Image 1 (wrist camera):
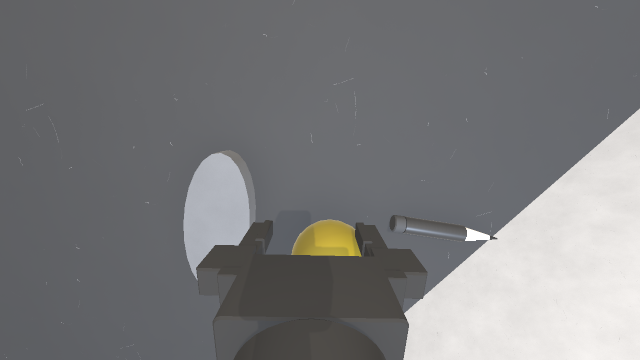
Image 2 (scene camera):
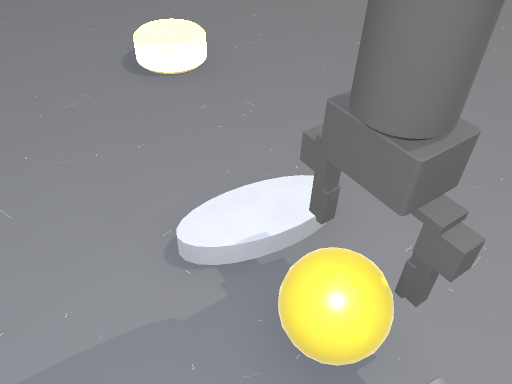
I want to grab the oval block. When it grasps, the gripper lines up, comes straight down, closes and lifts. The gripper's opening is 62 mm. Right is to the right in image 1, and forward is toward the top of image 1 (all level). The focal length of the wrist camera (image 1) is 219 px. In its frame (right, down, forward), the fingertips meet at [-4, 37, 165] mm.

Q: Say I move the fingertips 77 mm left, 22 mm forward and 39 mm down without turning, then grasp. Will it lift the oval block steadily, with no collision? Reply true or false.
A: true

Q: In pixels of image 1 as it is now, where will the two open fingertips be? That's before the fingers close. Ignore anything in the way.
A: [193, 185] and [263, 187]

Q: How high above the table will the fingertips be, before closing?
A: 4 mm

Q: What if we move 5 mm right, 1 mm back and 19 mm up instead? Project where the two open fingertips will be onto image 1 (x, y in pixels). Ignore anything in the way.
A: [275, 240] and [367, 242]

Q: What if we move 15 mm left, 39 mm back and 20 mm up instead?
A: [249, 290] and [337, 292]
